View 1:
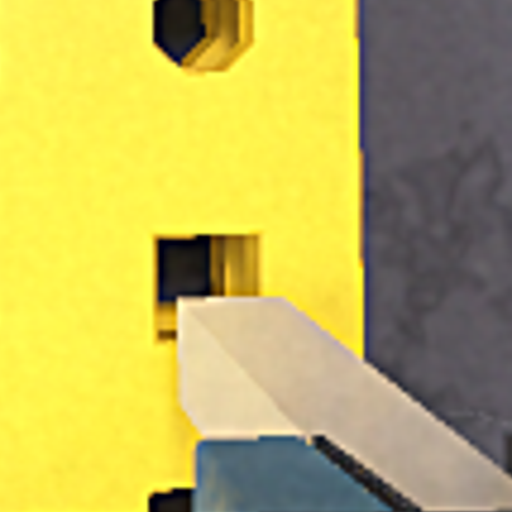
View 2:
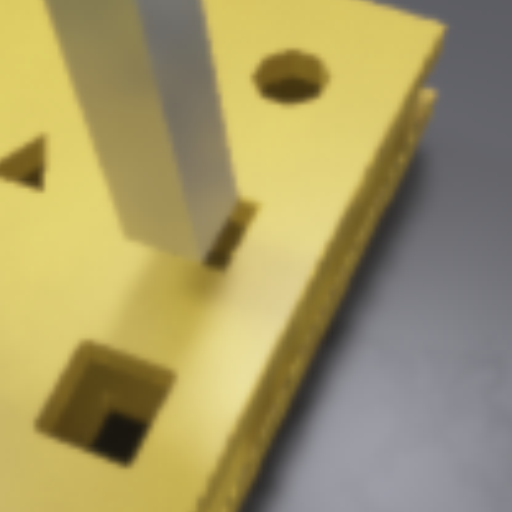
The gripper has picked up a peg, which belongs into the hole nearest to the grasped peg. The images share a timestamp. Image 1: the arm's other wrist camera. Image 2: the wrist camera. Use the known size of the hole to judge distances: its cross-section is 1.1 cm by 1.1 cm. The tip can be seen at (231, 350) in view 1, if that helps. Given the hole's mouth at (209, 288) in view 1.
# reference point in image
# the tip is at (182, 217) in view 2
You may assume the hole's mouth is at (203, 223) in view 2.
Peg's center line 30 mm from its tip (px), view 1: (304, 428)
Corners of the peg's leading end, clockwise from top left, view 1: (177, 298), (283, 297), (285, 402), (178, 402)
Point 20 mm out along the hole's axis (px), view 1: (262, 324)
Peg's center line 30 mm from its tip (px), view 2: (138, 50)
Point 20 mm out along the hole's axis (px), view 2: (190, 127)
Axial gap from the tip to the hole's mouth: 8 mm
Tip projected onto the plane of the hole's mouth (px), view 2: (188, 252)
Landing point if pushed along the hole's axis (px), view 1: (211, 334)
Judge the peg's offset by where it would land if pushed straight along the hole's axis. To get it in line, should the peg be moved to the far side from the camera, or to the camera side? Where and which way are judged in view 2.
To the far side from the camera, 4 mm.
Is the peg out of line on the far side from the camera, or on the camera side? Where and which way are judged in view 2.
On the camera side, 4 mm.
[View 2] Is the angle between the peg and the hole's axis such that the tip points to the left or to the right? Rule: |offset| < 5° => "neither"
neither
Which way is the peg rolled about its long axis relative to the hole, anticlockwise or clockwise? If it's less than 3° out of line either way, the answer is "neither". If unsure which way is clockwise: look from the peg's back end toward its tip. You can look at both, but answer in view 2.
neither
